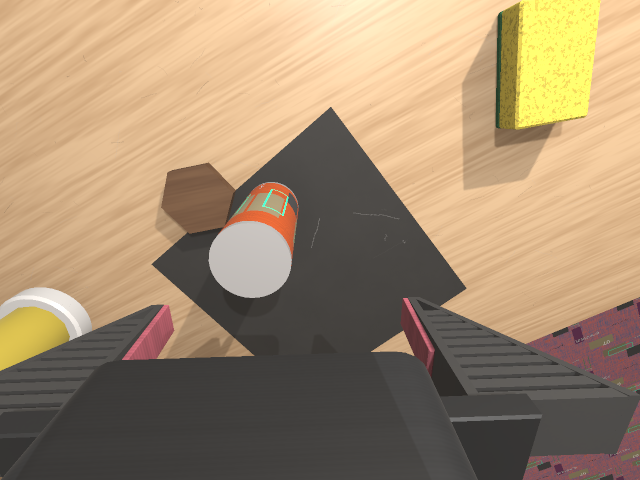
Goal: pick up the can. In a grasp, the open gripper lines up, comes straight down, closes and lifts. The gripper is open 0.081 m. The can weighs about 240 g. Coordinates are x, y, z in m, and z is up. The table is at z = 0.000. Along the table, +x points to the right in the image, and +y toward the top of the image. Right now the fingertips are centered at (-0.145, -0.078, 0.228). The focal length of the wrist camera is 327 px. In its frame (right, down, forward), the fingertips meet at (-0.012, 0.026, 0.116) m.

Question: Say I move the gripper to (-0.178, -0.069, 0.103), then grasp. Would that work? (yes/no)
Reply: no

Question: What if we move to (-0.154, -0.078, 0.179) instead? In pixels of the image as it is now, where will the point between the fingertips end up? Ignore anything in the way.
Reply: (275, 258)

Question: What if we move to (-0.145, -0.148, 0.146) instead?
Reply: (299, 333)

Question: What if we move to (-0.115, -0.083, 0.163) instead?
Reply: (349, 253)

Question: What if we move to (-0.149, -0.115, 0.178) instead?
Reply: (288, 319)

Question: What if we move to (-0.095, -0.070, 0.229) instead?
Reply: (430, 293)

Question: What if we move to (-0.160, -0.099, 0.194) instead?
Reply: (261, 311)

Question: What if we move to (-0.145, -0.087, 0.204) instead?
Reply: (291, 301)

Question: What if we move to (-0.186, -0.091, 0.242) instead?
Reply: (159, 374)
